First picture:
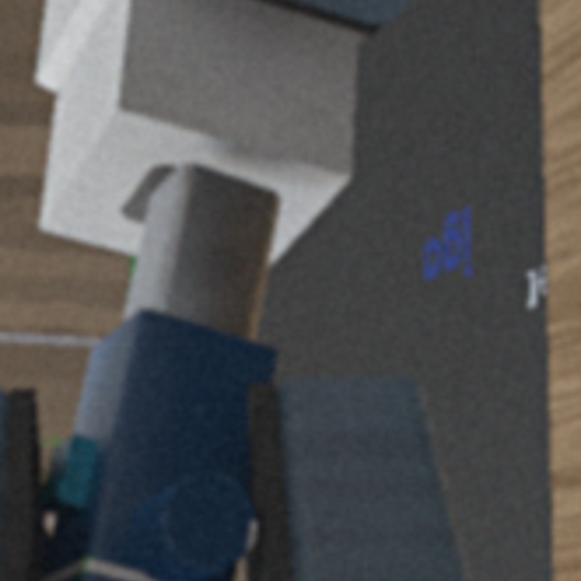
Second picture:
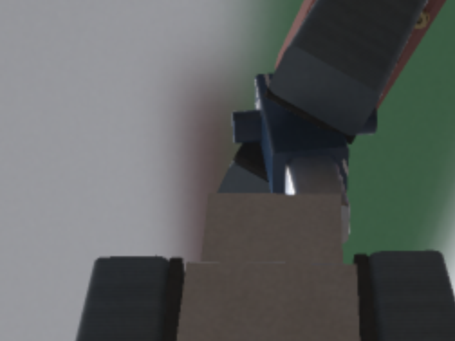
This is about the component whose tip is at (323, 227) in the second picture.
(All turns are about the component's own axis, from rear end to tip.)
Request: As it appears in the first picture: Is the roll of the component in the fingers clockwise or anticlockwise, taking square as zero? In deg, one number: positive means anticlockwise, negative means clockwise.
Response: -20

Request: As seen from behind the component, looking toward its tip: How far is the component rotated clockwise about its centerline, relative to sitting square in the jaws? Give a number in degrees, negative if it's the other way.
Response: 20

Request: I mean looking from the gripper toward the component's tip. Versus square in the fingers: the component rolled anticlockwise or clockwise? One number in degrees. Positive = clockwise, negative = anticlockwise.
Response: 20

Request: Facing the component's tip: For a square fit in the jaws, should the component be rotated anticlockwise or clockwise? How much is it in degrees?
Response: clockwise, 20°
